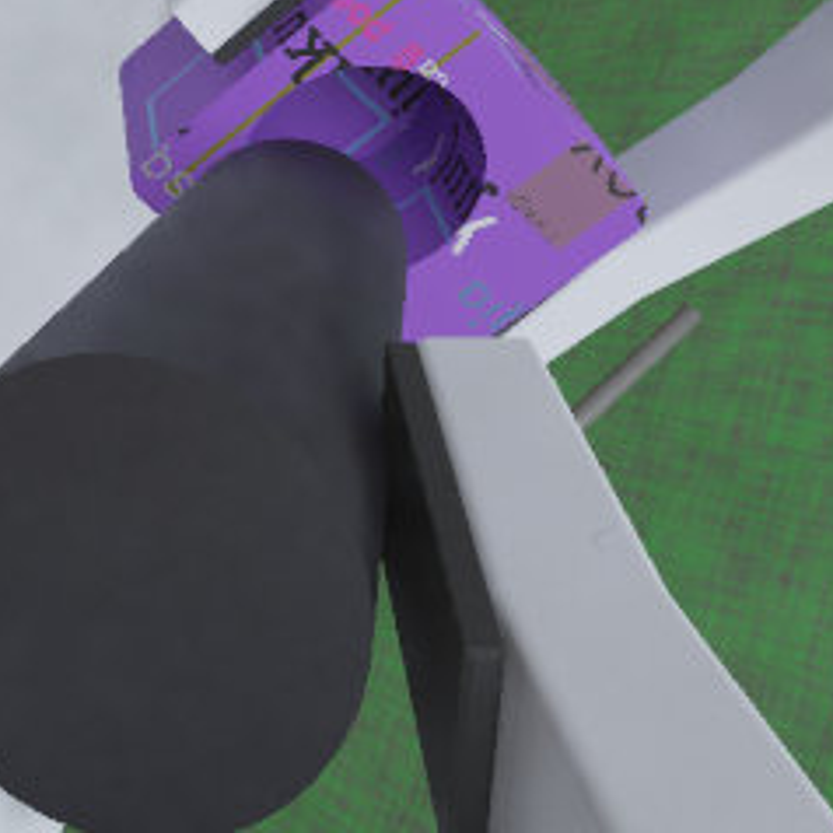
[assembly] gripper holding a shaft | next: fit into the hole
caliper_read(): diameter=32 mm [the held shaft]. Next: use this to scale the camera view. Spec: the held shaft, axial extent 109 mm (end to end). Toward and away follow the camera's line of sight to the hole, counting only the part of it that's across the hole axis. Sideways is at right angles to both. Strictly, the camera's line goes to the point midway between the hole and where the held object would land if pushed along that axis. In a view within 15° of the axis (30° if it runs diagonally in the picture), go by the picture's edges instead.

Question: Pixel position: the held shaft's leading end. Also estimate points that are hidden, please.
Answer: (289, 253)

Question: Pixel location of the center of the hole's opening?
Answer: (360, 176)

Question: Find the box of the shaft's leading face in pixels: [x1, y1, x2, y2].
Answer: [175, 138, 407, 367]

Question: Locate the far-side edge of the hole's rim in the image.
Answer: (391, 273)

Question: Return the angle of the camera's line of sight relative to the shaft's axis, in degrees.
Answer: 13°

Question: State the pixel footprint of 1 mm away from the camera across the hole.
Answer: 5.8

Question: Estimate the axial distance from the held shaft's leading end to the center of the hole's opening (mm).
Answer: 13.3 mm

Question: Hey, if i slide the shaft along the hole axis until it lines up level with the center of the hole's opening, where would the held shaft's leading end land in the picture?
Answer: (274, 200)

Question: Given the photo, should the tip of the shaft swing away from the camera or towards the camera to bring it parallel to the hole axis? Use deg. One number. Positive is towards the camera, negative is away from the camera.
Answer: 26

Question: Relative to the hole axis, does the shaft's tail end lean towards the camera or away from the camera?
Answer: Towards

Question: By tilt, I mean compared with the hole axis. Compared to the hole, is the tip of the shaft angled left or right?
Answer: Right.

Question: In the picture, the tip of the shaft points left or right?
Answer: right

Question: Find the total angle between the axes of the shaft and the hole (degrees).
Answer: 27°
